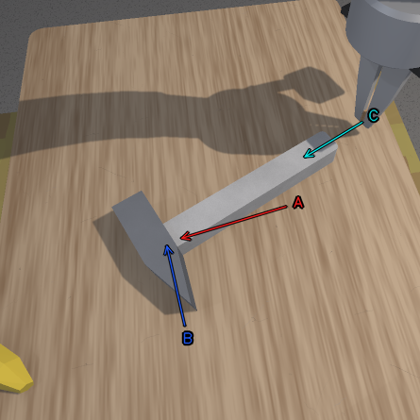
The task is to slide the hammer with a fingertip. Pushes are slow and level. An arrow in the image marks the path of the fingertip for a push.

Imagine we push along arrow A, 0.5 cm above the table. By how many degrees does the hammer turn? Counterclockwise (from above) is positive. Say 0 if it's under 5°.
33
